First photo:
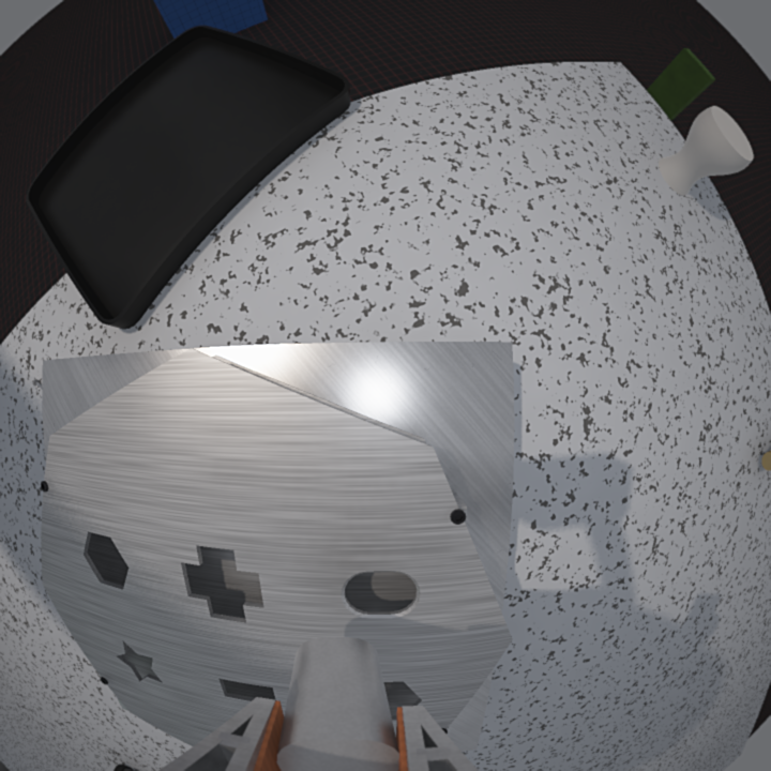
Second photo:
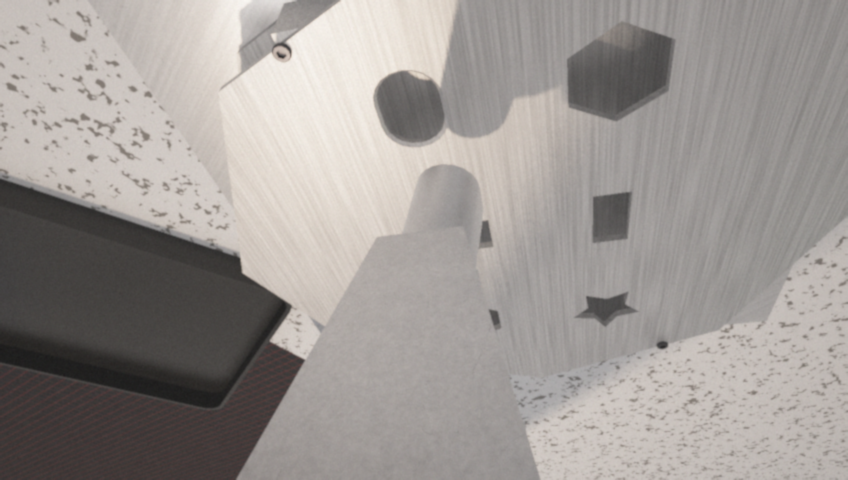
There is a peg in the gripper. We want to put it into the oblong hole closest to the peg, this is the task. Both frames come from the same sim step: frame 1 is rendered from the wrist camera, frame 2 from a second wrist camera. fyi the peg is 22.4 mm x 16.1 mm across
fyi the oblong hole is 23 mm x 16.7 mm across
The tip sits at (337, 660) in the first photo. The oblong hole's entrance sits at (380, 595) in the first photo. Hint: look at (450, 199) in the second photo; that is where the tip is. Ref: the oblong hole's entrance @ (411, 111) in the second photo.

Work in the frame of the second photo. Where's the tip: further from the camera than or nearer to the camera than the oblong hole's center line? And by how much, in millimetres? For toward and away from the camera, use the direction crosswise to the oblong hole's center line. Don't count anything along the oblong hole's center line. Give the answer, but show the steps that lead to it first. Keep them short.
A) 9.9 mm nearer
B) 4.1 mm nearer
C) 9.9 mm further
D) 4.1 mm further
The second photo: tip at (450, 199), oblong hole at (411, 111)
The first photo: tip at (337, 660), oblong hole at (380, 595)
Let g be the gap along the axis, d the offset away from the second photo's camera, and s the offset to the right in the second photo
s ≈ 10.7 mm
In the second photo it looks 21.0 mm out along the axis: 0.59 g + 0.81 d - 0.05 s = 21.0
In the first photo it looks -12.1 mm across the axis (right is positive): -0.97 d - 0.23 s = -12.1
Solving: g = 22.9 mm, d = 9.9 mm
Answer: C
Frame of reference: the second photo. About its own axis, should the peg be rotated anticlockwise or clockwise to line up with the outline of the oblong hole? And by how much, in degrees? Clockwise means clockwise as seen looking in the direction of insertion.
1 deg anticlockwise
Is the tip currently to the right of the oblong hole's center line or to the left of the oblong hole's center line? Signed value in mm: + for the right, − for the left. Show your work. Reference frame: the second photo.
Tip at (450, 199), oblong hole at (411, 111)
Gap along the axis ≈ 23.0 mm
Pushed straight in, it lands at (449, 141)
Its miss has a component of 39.2 px to the right
Scale that way ≈ 3.66 px/mm
Offset = 39.2 / 3.66 = 10.7 mm
Answer: +10.7
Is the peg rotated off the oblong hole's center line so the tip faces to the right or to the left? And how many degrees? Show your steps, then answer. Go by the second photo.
Tip at (450, 199)
10 mm back along its center line: (444, 227)
If it were straight, that would be at (450, 229)
The difference has a component of 6.1 px to the left
At about 4.17 px/mm, that's 6.1 / 4.17 = 1.5 mm
Its tail end leans asin(1.5 / 10) = 9° that way, so its tip points to the right
Answer: 9 deg right
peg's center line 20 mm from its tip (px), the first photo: (337, 706)
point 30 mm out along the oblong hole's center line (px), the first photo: (382, 656)
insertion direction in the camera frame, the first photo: [-0.02, 0.02, 1.00]
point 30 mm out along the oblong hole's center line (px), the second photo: (405, 189)
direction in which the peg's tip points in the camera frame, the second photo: [0.17, -0.70, 0.69]
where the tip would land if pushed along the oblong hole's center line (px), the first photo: (343, 615)
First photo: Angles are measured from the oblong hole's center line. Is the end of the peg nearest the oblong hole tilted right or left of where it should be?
left
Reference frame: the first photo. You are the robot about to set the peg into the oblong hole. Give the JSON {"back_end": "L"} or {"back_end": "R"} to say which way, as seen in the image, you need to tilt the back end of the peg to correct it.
{"back_end": "L"}
